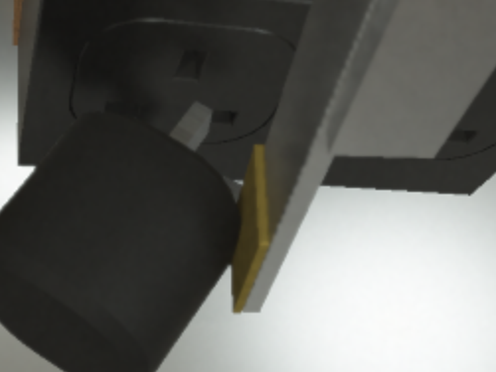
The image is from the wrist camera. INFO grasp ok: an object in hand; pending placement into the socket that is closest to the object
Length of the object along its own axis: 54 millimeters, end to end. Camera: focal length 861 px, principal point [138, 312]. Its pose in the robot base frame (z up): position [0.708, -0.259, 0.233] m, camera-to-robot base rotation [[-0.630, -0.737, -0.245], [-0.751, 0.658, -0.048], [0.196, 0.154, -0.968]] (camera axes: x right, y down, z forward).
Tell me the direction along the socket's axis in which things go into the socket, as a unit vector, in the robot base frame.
[0.63, -0.60, -0.50]
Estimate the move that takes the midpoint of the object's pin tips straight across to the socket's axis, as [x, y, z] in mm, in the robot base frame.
[4.2, 1.7, 3.2]
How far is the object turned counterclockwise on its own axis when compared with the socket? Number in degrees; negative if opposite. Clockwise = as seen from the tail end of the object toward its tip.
9
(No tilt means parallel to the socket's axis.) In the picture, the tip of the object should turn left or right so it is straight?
left
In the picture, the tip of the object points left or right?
right
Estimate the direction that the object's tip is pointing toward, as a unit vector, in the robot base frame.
[0.13, -0.93, -0.34]
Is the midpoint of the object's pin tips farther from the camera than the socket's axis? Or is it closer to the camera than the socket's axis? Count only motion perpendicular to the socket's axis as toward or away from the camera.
Farther
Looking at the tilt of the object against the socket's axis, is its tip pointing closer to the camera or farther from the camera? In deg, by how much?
Farther, 8°
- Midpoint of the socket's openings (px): [181, 88]
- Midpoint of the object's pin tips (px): [198, 136]
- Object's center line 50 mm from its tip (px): [62, 316]
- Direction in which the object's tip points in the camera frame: [0.55, -0.76, 0.35]
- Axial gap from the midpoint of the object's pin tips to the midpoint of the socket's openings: 9.2 mm
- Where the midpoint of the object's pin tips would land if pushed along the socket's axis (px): [195, 100]
